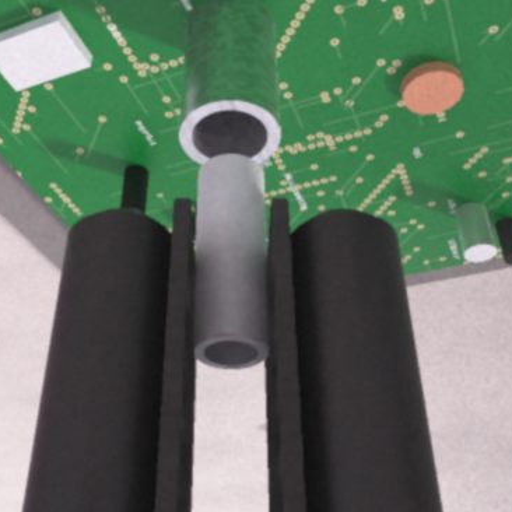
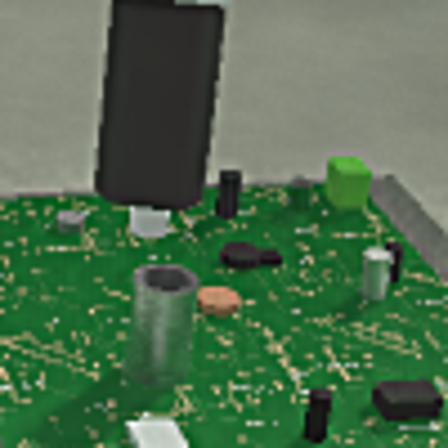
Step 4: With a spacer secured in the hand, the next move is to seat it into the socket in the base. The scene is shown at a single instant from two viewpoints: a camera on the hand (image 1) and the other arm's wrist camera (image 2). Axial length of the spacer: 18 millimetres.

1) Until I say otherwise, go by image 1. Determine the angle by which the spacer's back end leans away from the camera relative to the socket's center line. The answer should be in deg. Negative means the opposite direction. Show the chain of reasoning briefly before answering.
If it were straight, the spacer would be seen about 50° from end-on
It's seen about 50° from end-on
Its back end leans 50 - 50 = 0°
So: 0

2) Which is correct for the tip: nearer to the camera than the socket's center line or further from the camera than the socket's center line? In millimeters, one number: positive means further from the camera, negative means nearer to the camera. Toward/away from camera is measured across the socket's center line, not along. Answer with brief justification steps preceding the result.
Image 1: tip at (231, 175), socket at (229, 137)
Image 2: tip at (148, 229), socket at (166, 278)
Let g be the gap along the axis, d the offset away from image 1's camera, and s the offset to the right in image 1
s ≈ 0.1 mm
In image 1 it looks 3.5 mm out along the axis: 0.73 g + 0.68 d = 3.5
In image 2 it looks -3.6 mm across the axis (right is positive): 1.0 d + 0.02 s = -3.6
Solving: g = 8.1 mm, d = -3.6 mm
So: -3.6

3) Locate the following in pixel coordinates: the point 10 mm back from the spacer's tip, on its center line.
(230, 266)

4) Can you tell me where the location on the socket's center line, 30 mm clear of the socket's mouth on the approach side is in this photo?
(228, 416)

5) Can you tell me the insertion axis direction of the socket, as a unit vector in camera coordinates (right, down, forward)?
[0.03, -0.80, 0.60]

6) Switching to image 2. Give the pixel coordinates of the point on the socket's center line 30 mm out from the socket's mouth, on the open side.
(185, 106)

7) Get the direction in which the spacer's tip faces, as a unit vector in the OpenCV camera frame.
[-0.03, 0.90, 0.44]

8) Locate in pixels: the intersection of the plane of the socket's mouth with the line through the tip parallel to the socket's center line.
(143, 275)

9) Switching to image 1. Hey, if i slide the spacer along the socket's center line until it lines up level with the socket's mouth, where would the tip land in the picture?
(231, 111)

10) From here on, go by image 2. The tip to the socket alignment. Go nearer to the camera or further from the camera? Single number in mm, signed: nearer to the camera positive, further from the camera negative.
0.2
